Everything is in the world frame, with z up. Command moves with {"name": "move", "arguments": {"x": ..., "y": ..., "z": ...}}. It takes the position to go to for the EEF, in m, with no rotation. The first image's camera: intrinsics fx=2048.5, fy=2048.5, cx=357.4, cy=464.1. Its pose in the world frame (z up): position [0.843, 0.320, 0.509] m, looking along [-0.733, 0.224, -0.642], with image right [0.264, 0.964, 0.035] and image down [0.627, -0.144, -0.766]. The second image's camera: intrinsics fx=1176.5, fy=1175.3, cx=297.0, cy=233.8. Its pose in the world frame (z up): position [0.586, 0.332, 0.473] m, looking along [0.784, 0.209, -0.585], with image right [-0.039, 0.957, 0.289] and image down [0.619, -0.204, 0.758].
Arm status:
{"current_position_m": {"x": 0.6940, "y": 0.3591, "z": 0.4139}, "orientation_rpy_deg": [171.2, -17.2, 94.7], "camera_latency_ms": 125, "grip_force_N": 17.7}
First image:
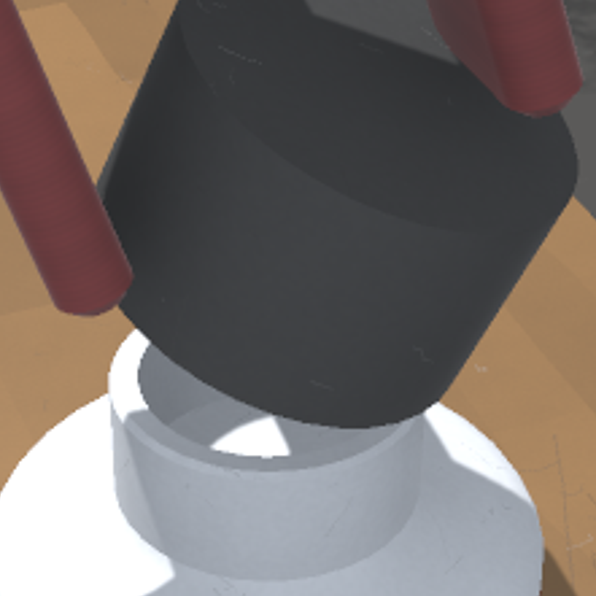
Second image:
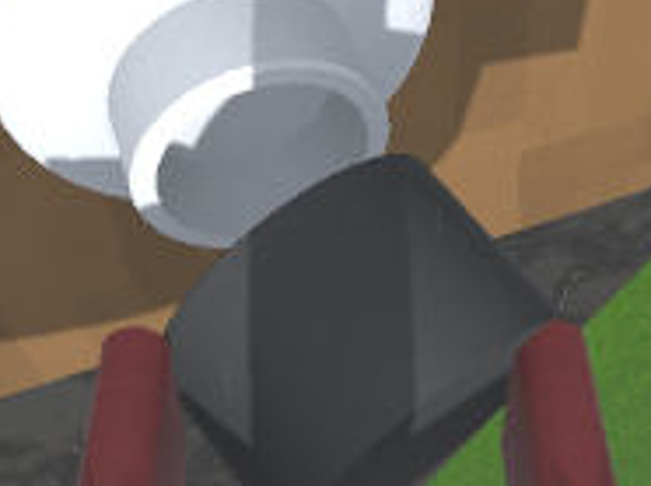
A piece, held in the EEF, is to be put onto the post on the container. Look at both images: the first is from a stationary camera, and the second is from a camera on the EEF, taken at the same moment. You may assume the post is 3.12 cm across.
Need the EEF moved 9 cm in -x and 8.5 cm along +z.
{"name": "move", "arguments": {"x": 0.6040, "y": 0.3591, "z": 0.4989}}
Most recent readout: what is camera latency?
125 ms
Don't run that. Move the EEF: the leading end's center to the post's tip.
{"name": "move", "arguments": {"x": 0.6905, "y": 0.3592, "z": 0.4005}}
